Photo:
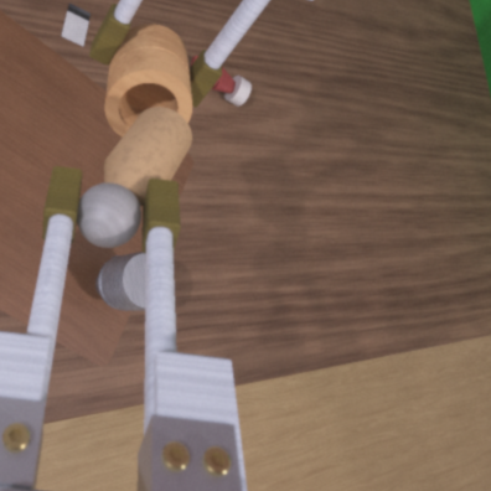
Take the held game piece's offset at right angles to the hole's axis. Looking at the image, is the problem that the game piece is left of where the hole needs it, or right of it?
It's right of it.
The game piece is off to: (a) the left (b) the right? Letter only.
b
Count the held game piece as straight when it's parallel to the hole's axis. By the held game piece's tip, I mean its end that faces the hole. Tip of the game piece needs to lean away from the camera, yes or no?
No
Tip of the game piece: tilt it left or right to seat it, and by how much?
Left by 20°
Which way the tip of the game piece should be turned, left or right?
It should be turned to the left.
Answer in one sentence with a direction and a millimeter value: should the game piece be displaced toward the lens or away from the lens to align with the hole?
It should be displaced 1 mm toward the lens.
